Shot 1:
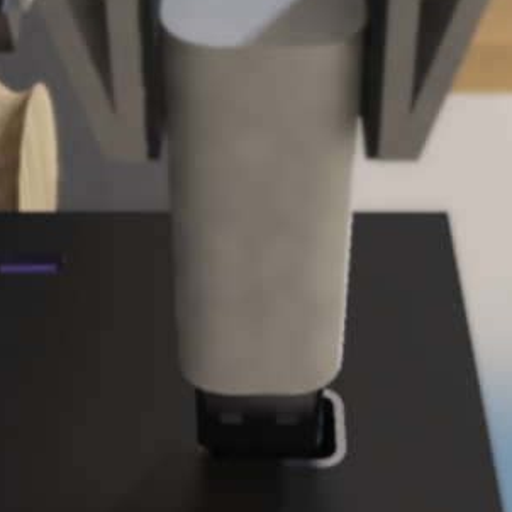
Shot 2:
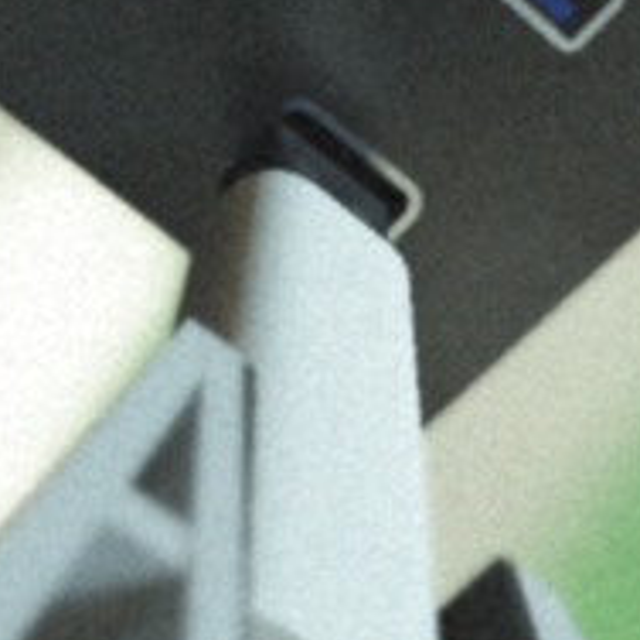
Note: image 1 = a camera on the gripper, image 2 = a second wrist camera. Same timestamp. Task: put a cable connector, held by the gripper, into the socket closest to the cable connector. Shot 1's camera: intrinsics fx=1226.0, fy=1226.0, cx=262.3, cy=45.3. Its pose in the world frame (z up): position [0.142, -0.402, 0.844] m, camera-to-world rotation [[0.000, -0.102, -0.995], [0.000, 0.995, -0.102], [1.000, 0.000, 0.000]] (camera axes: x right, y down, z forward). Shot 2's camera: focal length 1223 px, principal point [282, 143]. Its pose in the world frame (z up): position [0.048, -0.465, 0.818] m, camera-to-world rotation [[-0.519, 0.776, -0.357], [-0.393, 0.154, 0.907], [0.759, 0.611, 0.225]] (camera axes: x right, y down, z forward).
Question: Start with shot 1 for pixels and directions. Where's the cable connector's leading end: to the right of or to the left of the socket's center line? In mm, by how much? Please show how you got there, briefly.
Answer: Tip at [258, 419], socket at [272, 426]
Gap along the axis ≈ 2.3 mm
Pushed straight in, it lands at [258, 433]
Its miss has a component of 13.3 px left
Scale that way ≈ 9.86 px/mm
Offset = 13.3 / 9.86 = 1.3 mm
Answer: 1.3 mm left
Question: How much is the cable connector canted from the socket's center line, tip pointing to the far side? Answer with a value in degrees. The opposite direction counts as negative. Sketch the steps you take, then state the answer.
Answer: If it were straight, the cable connector would be seen about 39° from end-on
It's seen about 37° from end-on
Its back end leans 39 - 37 = 2° to the near side, so its tip points to the far side
Answer: 2
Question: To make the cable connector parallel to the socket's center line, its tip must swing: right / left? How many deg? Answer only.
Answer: 1° right
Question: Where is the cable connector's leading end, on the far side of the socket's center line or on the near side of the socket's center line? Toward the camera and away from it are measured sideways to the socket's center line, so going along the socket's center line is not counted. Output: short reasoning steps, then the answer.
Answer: Shot 1: tip at [258, 419], socket at [272, 426]
Shot 2: tip at [305, 195], socket at [325, 186]
Let g be the gap along the axis, d the offset away from shot 1's camera, and s the offset to the right in shot 1
s ≈ -1.4 mm
In shot 1 it looks 0.7 mm out along the axis: 0.63 g + 0.78 d + 0.01 s = 0.7
In shot 2 it looks 0.7 mm out along the axis: 0.41 g - 0.68 d + 0.61 s = 0.7
Solving: g = 2.3 mm, d = -0.9 mm
Answer: near side
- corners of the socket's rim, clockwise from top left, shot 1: [210, 395], [333, 395], [337, 459], [207, 459]
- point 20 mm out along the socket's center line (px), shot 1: [273, 285]
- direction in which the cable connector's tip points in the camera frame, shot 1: [-0.01, 0.81, 0.59]
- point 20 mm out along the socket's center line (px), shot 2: [325, 312]
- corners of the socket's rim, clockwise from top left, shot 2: [297, 101], [417, 201], [352, 266], [232, 172]
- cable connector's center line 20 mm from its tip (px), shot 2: [294, 336]
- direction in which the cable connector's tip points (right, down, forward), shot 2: [0.05, -0.41, 0.91]
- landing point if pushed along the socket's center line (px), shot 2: [305, 183]
